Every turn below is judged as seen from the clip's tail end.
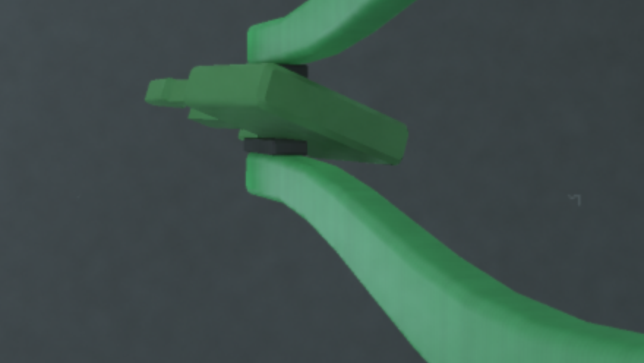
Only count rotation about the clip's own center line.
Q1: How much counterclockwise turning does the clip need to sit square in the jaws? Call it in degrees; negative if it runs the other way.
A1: 18
